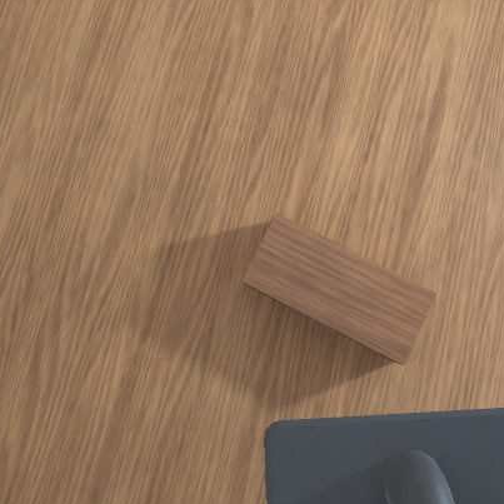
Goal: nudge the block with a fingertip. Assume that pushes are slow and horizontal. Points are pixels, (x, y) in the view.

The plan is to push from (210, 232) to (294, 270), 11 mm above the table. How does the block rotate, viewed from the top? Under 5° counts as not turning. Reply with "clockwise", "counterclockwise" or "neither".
neither

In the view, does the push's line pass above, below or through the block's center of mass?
Through it

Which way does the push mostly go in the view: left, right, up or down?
right
